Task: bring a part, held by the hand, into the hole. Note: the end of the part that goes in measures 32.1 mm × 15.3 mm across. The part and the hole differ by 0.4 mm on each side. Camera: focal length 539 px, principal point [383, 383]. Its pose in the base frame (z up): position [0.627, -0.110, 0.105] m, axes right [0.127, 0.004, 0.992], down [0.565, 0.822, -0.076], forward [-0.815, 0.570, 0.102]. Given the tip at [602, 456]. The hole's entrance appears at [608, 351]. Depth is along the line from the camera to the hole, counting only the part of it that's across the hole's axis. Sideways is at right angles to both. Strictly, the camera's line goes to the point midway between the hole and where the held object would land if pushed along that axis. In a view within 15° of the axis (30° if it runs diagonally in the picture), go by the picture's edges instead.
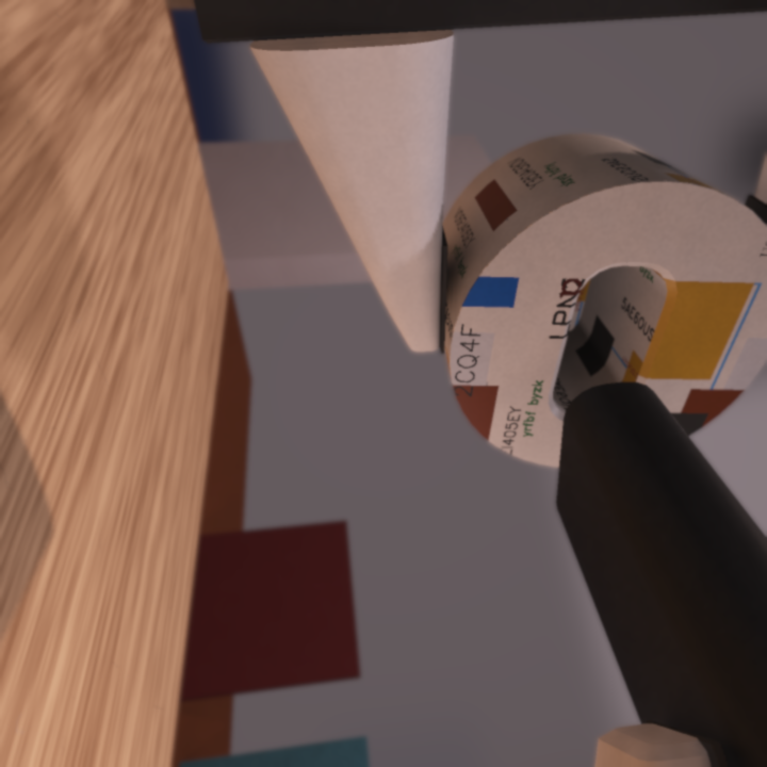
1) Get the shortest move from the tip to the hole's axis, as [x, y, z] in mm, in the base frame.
[0.5, -11.6, 4.2]

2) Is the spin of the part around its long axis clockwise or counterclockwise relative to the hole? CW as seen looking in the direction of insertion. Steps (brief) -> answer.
Across its tip, its midline runs from [560, 460] to [644, 451]
Matched to the hole, that would run from [561, 456] to [642, 456]
So it's rolled about 9° counterclockwise
So: counterclockwise

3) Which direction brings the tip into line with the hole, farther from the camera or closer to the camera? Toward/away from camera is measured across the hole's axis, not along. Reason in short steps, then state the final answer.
Tip at [602, 456], hole at [608, 351]
Gap along the axis ≈ 16.2 mm
Pushed straight in, it lands at [574, 401]
Its miss has a component of 28.1 px farther from the camera
Scale that way ≈ 4.02 px/mm
Offset = 28.1 / 4.02 = 7.0 mm
So: closer

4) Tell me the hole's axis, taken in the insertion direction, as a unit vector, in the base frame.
[-0.99, 0.00, 0.11]

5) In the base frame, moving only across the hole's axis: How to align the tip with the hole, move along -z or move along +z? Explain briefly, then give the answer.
Move right ≈ 10.1 mm, along [0.09, -0.58, 0.81]
Move farther from the camera ≈ -7.0 mm, along [0.06, 0.82, 0.57]
z: 10.1 × 0.81 + -7.0 × 0.57 = 4.2 mm
So: +z

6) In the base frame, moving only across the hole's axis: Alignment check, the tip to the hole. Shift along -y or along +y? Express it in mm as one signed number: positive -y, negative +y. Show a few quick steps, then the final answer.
Move right ≈ 10.1 mm, along [0.09, -0.58, 0.81]
Move farther from the camera ≈ -7.0 mm, along [0.06, 0.82, 0.57]
y: 10.1 × -0.58 + -7.0 × 0.82 = -11.6 mm
So: 11.6

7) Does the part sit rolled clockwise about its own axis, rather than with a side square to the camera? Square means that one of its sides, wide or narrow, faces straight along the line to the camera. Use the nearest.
yes

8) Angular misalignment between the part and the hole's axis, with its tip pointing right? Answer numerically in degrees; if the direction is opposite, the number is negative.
-1
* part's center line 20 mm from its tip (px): [653, 549]
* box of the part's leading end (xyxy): [557, 383, 653, 517]
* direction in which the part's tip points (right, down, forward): [-0.03, -0.56, 0.82]
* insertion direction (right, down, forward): [-0.02, -0.57, 0.82]
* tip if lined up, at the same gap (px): [644, 403]
